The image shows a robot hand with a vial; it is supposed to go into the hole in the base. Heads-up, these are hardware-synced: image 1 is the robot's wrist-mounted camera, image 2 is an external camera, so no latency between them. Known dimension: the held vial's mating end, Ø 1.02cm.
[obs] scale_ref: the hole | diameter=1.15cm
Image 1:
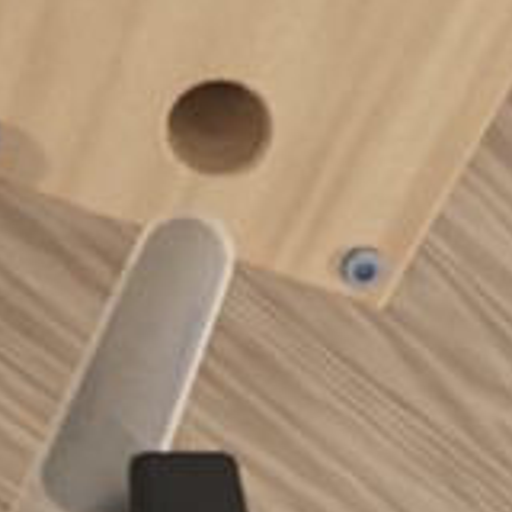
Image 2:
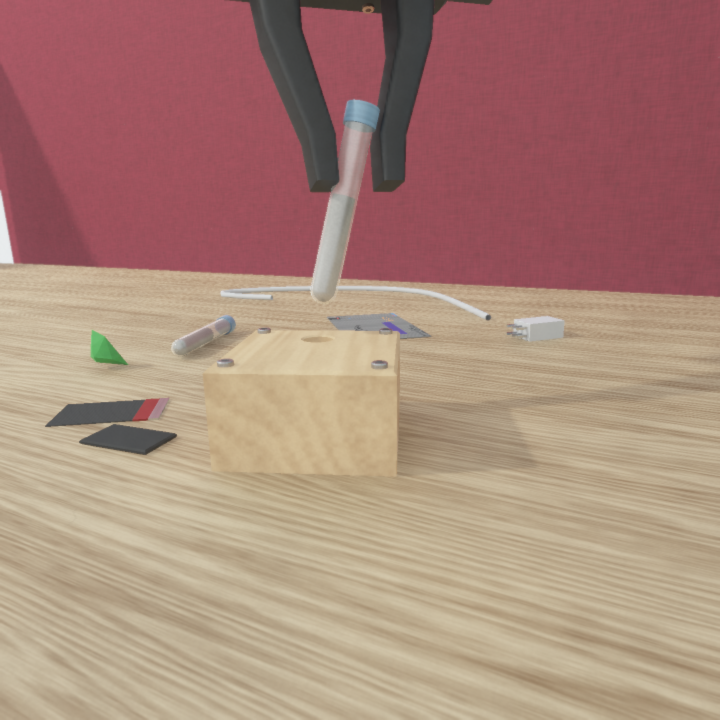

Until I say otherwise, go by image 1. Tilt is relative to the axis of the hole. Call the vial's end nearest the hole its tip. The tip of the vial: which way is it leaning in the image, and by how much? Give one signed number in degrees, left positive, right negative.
-15°
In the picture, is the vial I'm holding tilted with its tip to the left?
No
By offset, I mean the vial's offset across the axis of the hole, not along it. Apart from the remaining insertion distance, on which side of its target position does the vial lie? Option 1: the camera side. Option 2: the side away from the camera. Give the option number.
2
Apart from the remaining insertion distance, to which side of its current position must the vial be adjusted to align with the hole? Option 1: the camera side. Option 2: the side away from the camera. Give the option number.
1
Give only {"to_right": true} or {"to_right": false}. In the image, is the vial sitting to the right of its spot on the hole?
{"to_right": false}
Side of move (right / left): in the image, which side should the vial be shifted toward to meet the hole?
Right
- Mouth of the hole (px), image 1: (216, 130)
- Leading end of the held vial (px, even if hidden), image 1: (194, 231)
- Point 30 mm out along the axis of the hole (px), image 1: (235, 268)
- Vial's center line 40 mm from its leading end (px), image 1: (91, 481)
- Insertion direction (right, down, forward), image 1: [0.00, -0.60, 0.80]
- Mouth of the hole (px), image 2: (317, 338)
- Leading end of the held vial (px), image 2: (321, 303)
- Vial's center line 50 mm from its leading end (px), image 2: (349, 171)
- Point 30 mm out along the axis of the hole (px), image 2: (315, 257)
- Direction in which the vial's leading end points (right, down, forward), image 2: [-0.22, 0.97, 0.13]
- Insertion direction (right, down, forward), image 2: [0.01, 0.96, 0.26]
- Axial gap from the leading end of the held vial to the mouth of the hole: 12.2 mm
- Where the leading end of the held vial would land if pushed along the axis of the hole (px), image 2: (322, 334)
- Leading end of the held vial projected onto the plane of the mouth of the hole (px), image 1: (189, 179)
